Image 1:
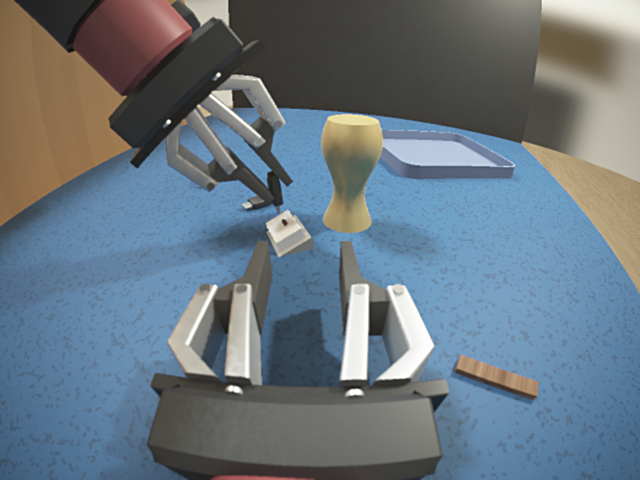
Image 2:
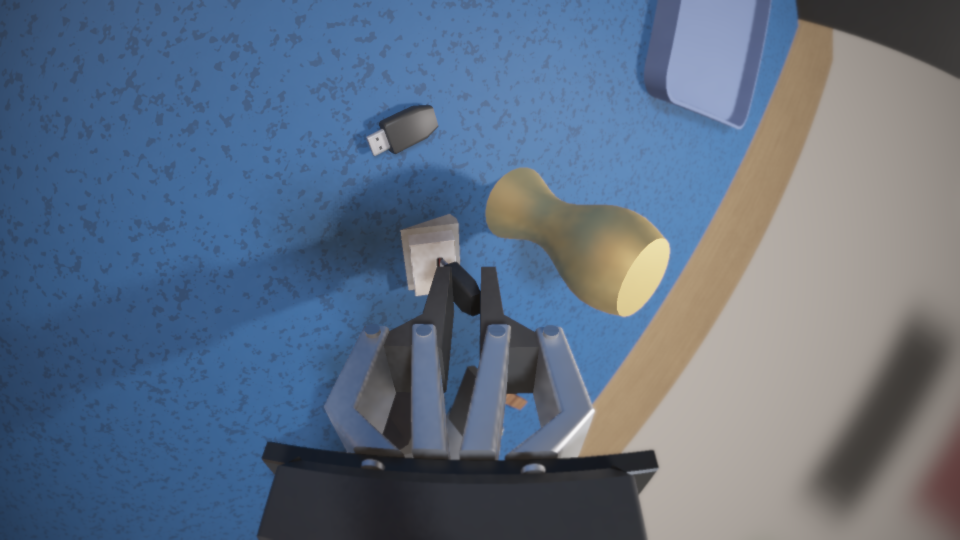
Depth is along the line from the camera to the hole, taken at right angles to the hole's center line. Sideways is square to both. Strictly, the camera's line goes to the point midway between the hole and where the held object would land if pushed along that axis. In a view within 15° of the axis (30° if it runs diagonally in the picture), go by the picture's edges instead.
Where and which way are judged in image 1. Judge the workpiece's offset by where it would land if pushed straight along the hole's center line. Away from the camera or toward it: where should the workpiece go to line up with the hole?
Toward it
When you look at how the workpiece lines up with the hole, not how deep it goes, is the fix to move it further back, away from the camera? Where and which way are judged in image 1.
No
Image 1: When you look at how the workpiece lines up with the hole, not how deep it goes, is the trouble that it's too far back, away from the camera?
Yes
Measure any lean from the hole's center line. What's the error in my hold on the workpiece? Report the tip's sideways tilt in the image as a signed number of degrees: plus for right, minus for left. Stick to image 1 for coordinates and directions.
-18°
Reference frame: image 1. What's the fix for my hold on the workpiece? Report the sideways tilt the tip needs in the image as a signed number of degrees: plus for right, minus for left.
18°
